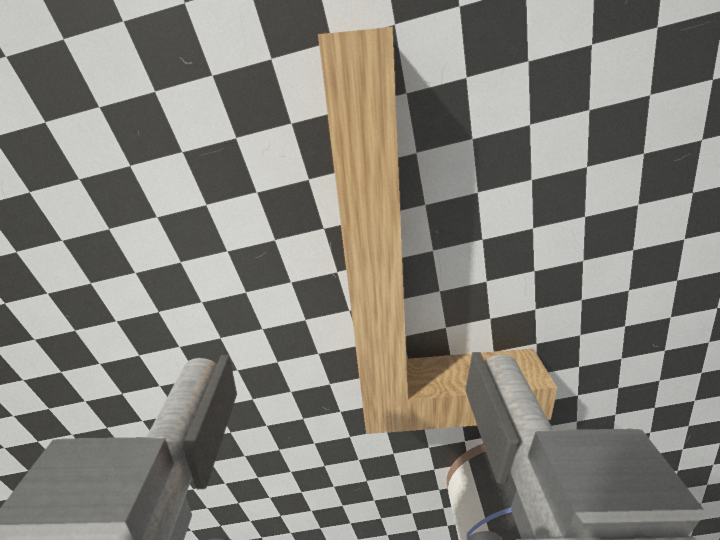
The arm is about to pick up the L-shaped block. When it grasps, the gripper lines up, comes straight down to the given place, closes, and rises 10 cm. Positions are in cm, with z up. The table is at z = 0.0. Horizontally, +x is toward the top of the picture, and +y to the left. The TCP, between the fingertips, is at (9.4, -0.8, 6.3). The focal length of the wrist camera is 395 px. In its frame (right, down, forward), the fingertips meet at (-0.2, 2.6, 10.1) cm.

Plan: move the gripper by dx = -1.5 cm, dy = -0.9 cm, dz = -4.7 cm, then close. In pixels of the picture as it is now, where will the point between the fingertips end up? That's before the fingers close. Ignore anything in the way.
(376, 314)

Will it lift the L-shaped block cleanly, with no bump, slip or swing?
Yes.

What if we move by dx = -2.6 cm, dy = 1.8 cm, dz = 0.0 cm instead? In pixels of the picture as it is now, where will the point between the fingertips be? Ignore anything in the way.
(290, 442)

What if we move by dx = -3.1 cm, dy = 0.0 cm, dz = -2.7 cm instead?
(352, 384)

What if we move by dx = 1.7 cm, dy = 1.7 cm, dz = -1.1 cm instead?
(286, 295)

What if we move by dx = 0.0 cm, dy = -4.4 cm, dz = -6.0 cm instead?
(464, 262)
